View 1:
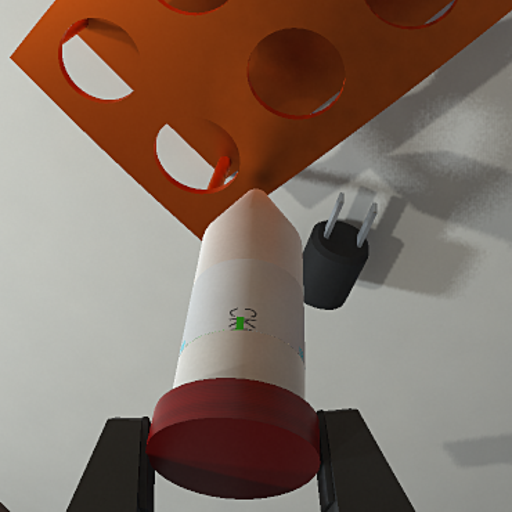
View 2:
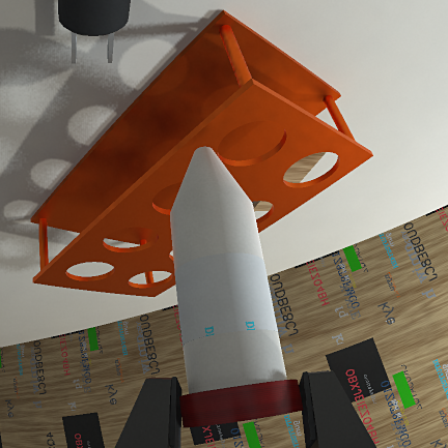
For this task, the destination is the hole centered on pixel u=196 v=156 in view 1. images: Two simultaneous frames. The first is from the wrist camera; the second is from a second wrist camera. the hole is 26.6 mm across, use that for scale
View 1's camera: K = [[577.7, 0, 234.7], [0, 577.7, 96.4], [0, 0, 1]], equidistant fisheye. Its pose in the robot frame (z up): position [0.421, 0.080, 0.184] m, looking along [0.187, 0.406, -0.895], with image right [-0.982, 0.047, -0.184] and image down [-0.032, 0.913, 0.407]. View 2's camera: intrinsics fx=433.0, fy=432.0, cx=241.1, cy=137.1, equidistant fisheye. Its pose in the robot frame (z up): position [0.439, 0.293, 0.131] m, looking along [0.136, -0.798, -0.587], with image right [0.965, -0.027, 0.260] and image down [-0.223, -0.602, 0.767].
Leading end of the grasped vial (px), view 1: (256, 198)
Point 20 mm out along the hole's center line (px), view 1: (178, 193)
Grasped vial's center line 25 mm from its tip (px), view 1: (251, 252)
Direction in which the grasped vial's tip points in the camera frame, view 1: [0.08, -0.41, 0.91]
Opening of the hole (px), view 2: (252, 144)
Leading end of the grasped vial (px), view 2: (203, 152)
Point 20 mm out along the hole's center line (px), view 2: (268, 190)
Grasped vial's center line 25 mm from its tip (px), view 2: (212, 217)
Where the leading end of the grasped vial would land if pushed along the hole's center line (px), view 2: (200, 140)
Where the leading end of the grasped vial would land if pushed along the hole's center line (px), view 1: (258, 188)

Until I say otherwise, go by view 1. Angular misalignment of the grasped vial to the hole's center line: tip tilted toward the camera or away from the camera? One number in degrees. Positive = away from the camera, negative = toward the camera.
+2

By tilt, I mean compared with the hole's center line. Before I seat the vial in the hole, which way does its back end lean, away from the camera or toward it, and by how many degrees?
Toward the camera, by 2 degrees.

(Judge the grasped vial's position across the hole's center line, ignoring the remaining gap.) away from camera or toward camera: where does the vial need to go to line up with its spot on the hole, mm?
toward camera, 3 mm

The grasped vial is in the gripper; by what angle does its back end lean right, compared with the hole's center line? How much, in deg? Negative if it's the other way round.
+6

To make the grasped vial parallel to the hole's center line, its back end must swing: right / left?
Left

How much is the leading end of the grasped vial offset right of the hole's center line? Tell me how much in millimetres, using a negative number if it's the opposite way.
+21

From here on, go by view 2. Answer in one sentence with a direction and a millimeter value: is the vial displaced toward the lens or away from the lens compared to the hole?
It is displaced 12 mm toward the lens.

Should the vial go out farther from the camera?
Yes
